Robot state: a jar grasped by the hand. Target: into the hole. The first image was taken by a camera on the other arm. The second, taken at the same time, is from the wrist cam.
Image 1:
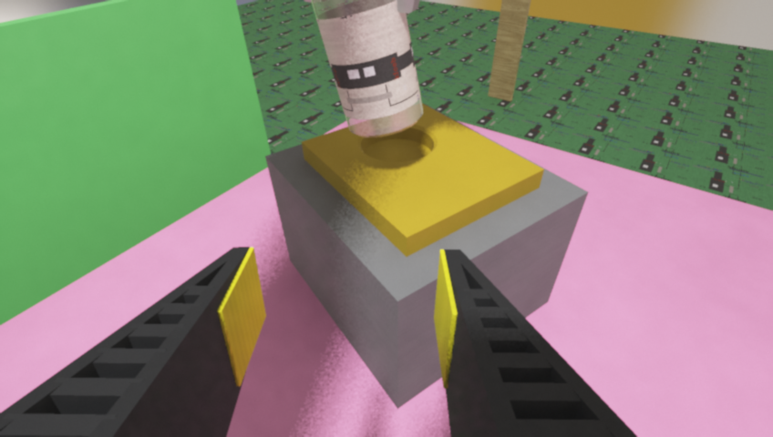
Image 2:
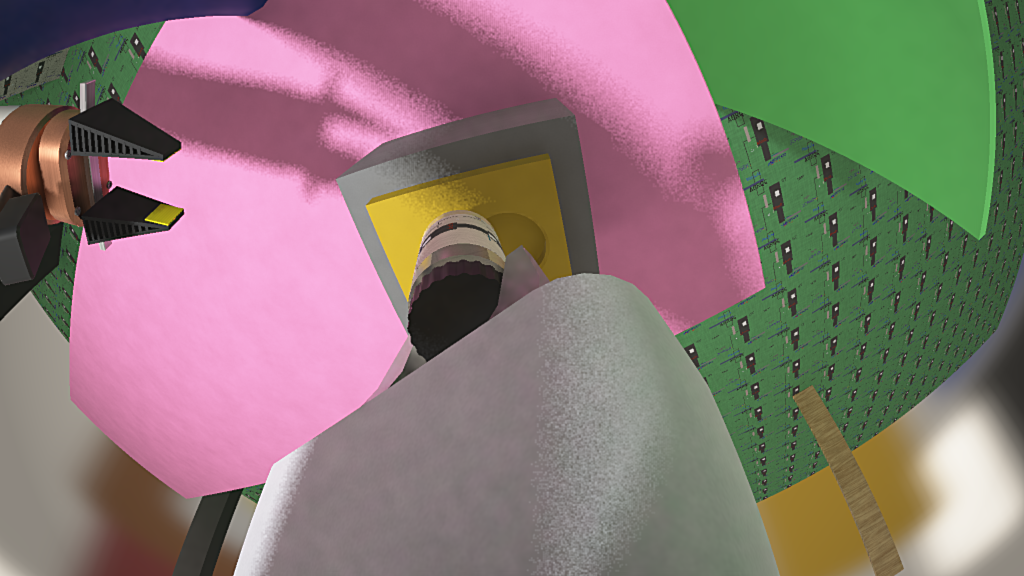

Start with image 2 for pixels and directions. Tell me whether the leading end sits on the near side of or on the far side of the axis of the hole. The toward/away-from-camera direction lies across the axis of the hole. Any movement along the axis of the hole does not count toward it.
Near side
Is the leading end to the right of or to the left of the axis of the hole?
Left
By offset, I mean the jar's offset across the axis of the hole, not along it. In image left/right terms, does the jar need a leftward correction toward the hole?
No
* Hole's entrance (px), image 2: (508, 249)
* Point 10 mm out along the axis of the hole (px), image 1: (397, 126)
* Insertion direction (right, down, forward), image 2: [0.00, -0.56, 0.83]
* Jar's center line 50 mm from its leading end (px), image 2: (462, 284)
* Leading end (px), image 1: (386, 121)
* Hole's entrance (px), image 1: (397, 140)
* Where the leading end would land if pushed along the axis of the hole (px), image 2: (465, 224)
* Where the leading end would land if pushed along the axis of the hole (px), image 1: (387, 166)
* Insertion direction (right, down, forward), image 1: [0.02, 0.77, 0.64]
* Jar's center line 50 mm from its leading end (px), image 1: (363, 25)
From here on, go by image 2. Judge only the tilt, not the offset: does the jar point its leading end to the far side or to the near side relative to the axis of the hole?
Far side
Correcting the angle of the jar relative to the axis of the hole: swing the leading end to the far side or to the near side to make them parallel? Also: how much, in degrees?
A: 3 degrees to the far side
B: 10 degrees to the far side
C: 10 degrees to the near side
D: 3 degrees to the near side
C
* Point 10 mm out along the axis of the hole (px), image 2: (508, 257)
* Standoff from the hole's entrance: 28.7 mm
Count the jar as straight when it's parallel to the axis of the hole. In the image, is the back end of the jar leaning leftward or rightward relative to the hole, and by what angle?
Rightward, 7°
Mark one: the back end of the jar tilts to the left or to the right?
right
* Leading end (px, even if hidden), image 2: (459, 246)
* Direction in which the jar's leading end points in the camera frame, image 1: [0.22, 0.80, 0.56]
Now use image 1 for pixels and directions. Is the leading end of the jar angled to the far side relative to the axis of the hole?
No
